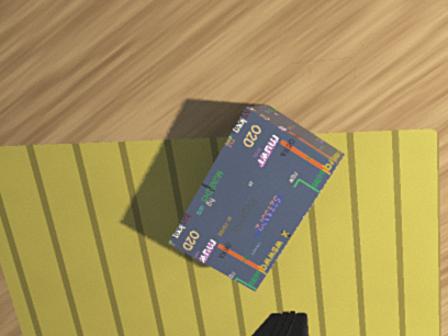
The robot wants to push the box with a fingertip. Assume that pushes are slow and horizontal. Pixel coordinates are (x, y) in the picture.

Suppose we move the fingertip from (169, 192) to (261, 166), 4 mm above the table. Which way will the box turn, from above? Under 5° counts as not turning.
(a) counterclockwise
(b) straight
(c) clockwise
c
